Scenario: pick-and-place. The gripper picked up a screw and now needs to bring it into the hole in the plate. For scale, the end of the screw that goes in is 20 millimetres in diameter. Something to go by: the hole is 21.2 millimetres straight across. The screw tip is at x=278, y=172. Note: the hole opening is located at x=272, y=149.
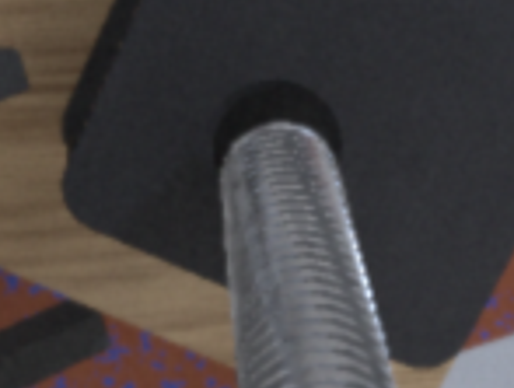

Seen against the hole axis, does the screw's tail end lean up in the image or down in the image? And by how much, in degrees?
13° down

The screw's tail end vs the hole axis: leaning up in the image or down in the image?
Down

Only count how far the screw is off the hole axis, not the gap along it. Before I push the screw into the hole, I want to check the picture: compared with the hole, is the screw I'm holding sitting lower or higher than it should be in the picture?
lower

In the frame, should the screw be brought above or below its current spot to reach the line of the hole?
Above

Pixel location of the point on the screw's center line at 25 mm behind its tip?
x=289, y=237

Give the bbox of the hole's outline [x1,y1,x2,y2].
[213, 90, 330, 206]

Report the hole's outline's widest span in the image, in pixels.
119

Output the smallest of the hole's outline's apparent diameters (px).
114

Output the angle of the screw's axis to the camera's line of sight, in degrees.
24

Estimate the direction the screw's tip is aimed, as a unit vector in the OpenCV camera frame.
[0.09, -0.42, 0.90]

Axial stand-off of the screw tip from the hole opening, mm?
Unclear when looking along the axis: about 0 to 19 mm. A side view would settle it.

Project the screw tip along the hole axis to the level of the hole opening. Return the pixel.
x=270, y=164

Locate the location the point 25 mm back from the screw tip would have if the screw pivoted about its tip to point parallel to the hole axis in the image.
x=306, y=202
